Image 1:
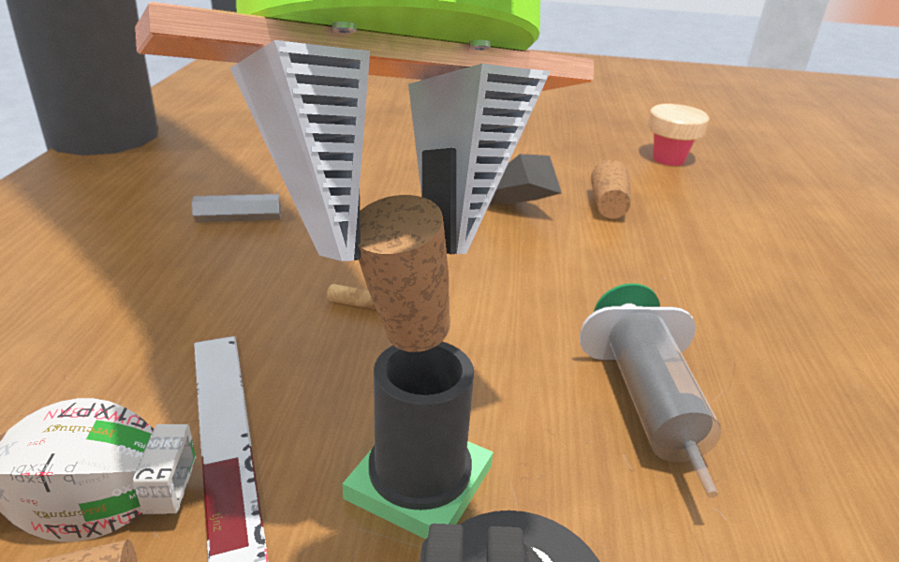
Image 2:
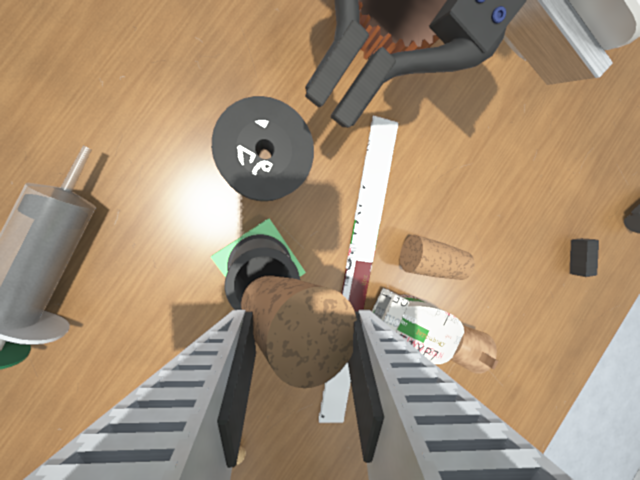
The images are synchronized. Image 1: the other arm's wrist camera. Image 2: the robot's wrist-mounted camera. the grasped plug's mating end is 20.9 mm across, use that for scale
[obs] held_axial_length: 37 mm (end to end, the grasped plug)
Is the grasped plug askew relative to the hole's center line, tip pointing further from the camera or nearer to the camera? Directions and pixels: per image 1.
Further

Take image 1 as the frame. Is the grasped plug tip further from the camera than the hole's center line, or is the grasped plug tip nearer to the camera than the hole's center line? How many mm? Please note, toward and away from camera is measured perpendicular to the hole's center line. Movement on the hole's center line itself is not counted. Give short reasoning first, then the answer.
Image 1: tip at (418, 327), hole at (424, 368)
Image 2: tip at (267, 302), hole at (263, 284)
Let g be the gap along the axis, d the offset away from image 1's camera, and s the offset to the right in image 1
s ≈ -2.0 mm
In image 1 it looks 11.0 mm out along the axis: 0.76 g + 0.65 d = 11.0
In image 2 it looks 0.3 mm across the axis (right is positive): -0.61 d - 0.79 s = 0.3
Solving: g = 12.7 mm, d = 2.1 mm
=> Further, 2.1 mm

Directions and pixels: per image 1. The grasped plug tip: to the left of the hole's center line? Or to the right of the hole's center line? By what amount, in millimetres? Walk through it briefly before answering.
Tip at (418, 327), hole at (424, 368)
Gap along the axis ≈ 12.8 mm
Pushed straight in, it lands at (417, 363)
Its miss has a component of 7.1 px to the left
Scale that way ≈ 3.55 px/mm
Offset = 7.1 / 3.55 = 2.0 mm
=> Left, 2.0 mm
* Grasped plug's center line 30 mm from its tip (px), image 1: (400, 243)
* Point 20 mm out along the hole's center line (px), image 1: (426, 310)
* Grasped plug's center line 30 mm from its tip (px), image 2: (303, 328)
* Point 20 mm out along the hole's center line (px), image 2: (266, 300)
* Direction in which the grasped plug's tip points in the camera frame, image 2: [-0.45, -0.01, 0.89]
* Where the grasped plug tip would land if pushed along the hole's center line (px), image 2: (265, 291)

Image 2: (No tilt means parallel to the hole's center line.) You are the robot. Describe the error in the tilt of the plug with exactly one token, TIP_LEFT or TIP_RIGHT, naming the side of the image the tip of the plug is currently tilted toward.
TIP_LEFT

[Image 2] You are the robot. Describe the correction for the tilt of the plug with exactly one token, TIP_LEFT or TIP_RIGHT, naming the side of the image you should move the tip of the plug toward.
TIP_RIGHT
